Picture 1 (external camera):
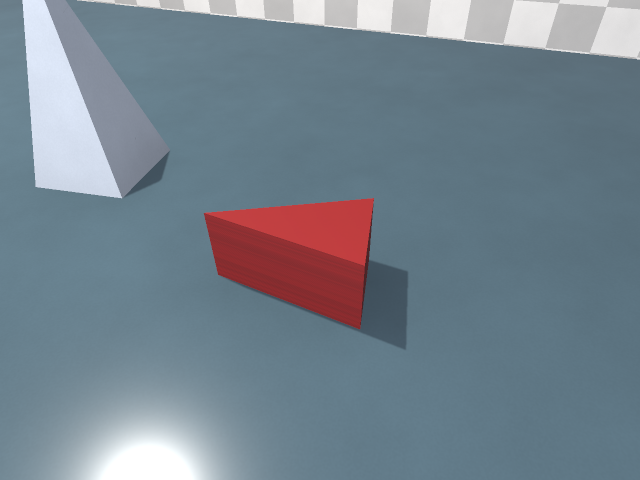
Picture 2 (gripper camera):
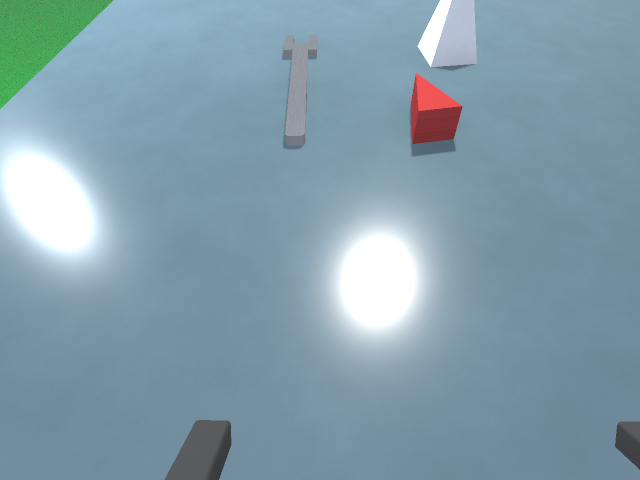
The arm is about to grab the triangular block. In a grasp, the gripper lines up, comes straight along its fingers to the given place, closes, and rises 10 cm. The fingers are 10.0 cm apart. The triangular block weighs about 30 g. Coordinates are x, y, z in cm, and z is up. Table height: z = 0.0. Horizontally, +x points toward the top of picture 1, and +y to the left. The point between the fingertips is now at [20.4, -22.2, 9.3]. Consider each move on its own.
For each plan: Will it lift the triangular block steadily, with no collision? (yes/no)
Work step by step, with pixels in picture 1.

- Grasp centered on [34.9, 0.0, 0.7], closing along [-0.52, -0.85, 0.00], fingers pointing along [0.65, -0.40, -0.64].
Open fingertips: [254, 246] and [508, 355]
Their height above the table: 0.7 cm
Way in: a finger hits the triangular block at [208, 229].
Answer: no

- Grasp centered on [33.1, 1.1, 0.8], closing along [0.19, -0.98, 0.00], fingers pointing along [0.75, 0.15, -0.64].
Open fingertips: [176, 359] and [477, 308]
Their height above the table: 0.8 cm
Way in: clear.
Between the pads: nothing. They close 0.6 cm short of it.
Answer: no
